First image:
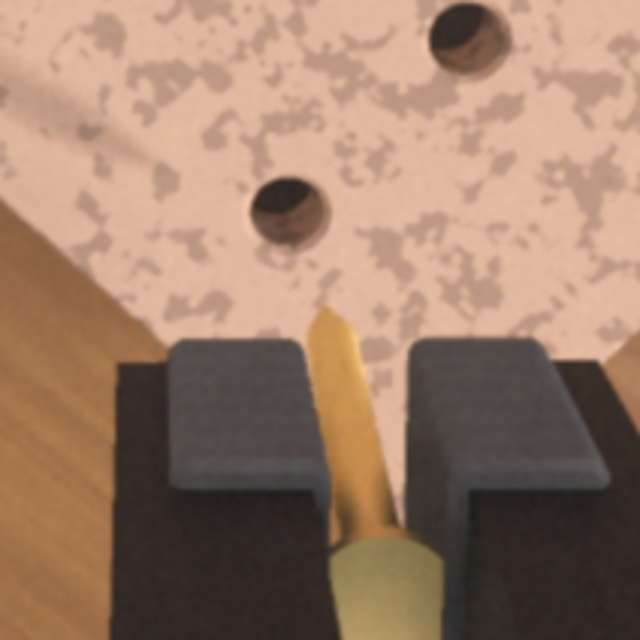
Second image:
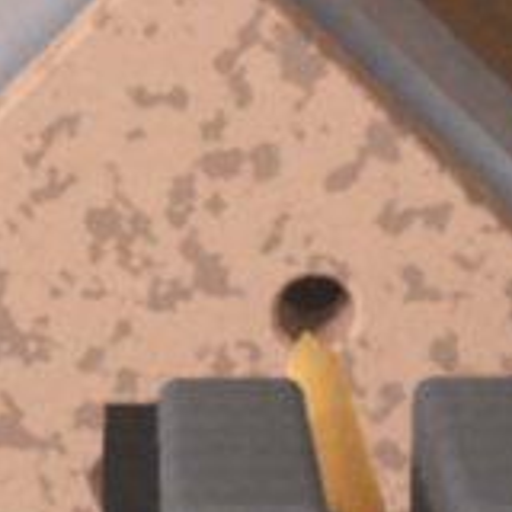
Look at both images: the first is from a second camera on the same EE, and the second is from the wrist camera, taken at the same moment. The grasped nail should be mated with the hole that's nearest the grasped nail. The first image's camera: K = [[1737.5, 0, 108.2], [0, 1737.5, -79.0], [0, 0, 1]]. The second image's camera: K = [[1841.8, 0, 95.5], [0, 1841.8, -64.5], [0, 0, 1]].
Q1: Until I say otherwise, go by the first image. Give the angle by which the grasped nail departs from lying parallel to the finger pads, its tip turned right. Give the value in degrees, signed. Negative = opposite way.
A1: 1

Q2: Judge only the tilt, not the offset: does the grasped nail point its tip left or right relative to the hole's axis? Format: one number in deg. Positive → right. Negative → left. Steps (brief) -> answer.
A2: Tip at (324, 307)
30 mm back along its center line: (367, 520)
If it were straight, that would be at (394, 519)
The difference has a component of 26.1 px left
At about 16.54 px/mm, that's 26.1 / 16.54 = 1.6 mm
Its rear end leans asin(1.6 / 30) = 3° that way, so its tip points right
=> 3

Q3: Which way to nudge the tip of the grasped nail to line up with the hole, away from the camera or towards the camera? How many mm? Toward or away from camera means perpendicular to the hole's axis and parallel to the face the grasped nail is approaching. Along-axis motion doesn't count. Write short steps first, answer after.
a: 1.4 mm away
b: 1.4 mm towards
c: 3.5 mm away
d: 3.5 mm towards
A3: The first image: tip at (324, 307), hole at (287, 214)
The second image: tip at (306, 335), hole at (316, 314)
Let g be the gap along the axis, d the offset away from the first image's camera, and s the offset to the right in the first image
s ≈ 0.5 mm
In the first image it looks 7.6 mm out along the axis: 0.39 g + 0.92 d = 7.6
In the second image it looks 1.4 mm out along the axis: 0.4 g - 0.91 d + 0.14 s = 1.4
Solving: g = 11.3 mm, d = 3.5 mm
=> d

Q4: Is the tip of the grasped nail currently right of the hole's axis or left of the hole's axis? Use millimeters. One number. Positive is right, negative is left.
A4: 0.5

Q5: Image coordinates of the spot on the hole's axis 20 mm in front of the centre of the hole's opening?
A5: (321, 318)

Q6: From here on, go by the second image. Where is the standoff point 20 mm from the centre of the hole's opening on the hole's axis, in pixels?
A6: (335, 433)

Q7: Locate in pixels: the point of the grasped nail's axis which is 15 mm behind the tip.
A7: (332, 431)

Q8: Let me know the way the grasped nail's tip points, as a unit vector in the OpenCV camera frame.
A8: [0.00, -0.20, 0.98]

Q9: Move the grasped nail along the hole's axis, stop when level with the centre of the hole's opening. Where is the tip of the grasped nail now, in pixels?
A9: (297, 275)

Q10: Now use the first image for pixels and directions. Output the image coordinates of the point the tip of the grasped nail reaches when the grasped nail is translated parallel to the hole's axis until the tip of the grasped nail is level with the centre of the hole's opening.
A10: (305, 250)
